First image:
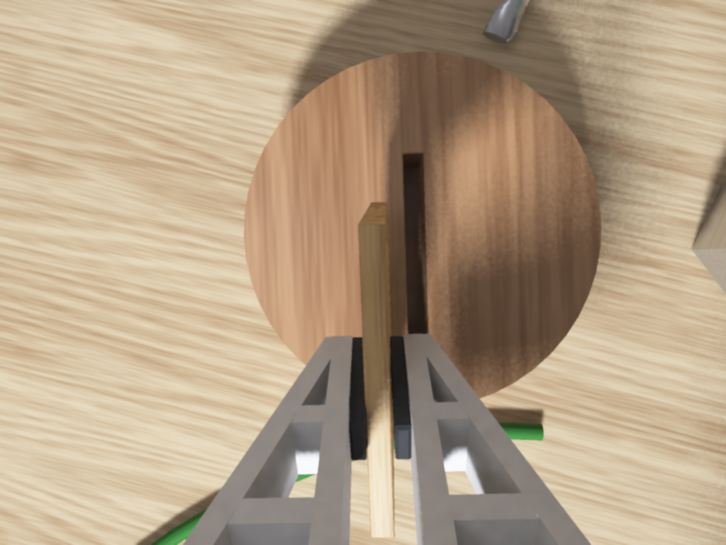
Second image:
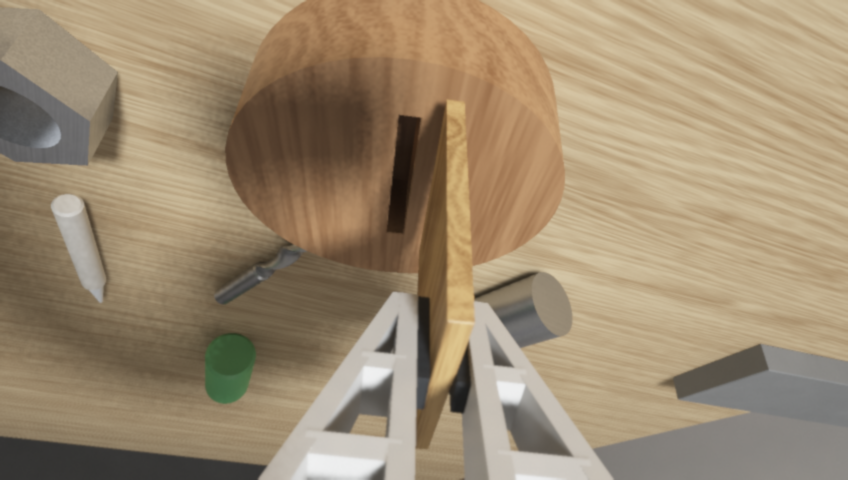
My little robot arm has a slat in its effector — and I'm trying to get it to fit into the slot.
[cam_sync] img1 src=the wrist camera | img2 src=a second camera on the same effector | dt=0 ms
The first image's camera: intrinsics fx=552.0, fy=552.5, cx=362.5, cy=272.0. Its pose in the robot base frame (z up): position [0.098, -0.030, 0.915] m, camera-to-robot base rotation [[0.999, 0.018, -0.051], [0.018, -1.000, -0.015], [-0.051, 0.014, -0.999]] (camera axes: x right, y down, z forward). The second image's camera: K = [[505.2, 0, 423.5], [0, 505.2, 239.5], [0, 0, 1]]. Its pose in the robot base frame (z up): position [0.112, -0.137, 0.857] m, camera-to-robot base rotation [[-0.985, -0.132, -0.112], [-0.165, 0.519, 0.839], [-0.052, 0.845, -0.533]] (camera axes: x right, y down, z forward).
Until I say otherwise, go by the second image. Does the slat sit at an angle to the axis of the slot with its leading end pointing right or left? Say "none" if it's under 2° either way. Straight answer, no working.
none
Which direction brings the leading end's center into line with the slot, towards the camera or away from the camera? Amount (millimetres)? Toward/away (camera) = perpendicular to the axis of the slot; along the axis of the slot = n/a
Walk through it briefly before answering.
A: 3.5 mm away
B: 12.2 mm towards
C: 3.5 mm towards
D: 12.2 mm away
Leading end at [438, 186], slot at [401, 184]
Gap along the axis ≈ 9.5 mm
Pushed straight in, it lands at [439, 157]
Its miss has a component of 29.5 px towards the camera
Scale that way ≈ 2.42 px/mm
Offset = 29.5 / 2.42 = 12.2 mm
Answer: D
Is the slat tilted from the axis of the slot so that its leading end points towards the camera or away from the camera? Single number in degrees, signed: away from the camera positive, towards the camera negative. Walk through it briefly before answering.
If it were straight, the slat would be seen about 52° from end-on
It's seen about 42° from end-on
Its rear end leans 52 - 42 = 10° towards the camera, so its leading end points away from the camera
Answer: 10
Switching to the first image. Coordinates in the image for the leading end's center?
[382, 302]
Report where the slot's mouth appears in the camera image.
[415, 250]
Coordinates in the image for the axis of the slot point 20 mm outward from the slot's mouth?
[419, 248]
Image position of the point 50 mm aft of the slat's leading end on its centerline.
[378, 377]
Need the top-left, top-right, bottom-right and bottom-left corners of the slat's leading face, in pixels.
[371, 202], [387, 201], [393, 396], [378, 397]
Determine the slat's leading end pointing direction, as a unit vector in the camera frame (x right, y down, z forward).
[0.05, -0.18, 0.98]
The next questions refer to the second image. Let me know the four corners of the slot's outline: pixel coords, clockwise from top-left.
[398, 115], [421, 118], [403, 234], [386, 232]
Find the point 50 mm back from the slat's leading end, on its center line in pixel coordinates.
[436, 372]
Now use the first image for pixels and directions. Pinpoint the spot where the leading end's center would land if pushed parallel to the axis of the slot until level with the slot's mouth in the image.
[383, 300]
